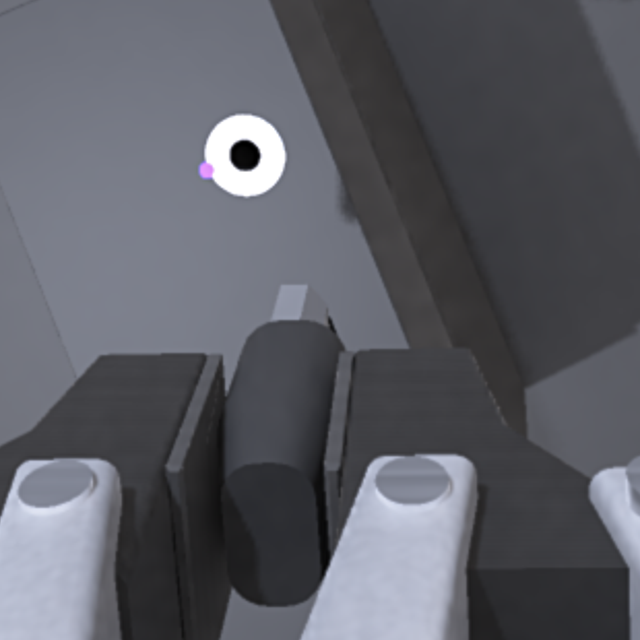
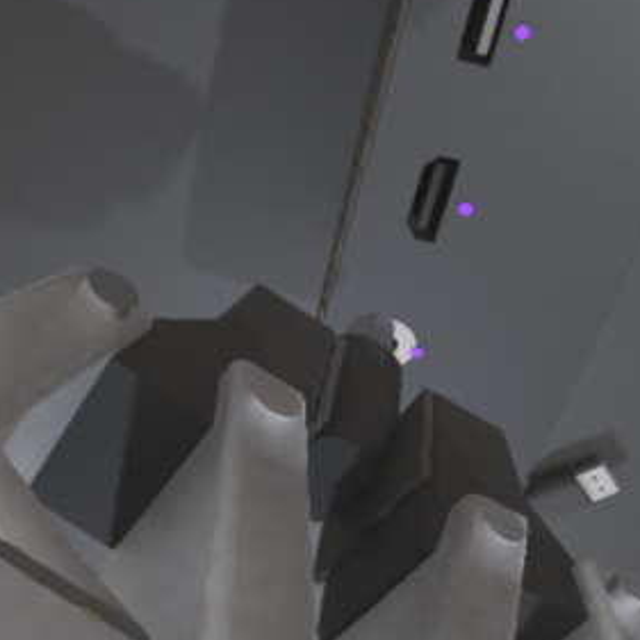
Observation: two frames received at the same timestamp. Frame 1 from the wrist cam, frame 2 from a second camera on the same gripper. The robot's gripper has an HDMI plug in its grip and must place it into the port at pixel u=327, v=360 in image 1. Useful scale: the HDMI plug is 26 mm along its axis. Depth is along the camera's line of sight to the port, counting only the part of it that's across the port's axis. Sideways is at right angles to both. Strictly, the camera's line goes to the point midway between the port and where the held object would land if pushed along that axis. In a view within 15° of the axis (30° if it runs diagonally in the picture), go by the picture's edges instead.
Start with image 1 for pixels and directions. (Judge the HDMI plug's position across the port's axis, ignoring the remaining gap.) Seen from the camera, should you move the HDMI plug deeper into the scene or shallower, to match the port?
Deeper
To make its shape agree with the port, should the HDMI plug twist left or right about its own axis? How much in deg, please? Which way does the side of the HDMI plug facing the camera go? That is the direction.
20° left
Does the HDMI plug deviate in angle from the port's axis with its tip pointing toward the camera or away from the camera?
Toward
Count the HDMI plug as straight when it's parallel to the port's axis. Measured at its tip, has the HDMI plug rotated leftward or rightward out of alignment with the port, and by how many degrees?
Leftward, 7°
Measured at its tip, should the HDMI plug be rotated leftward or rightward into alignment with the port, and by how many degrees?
Rightward, 7°
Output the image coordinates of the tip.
(308, 348)
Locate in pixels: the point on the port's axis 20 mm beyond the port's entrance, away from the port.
(295, 438)
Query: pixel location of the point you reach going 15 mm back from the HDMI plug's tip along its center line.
(290, 440)
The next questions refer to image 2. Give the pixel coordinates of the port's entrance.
(431, 199)
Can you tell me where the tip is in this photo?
(349, 352)
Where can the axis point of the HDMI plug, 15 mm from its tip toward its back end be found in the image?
(335, 418)
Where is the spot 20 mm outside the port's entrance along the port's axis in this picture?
(428, 272)
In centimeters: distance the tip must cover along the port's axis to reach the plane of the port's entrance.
2.62 cm
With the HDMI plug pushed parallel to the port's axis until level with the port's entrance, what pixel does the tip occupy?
(366, 246)
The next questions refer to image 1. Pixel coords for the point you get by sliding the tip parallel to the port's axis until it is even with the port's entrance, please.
(347, 263)
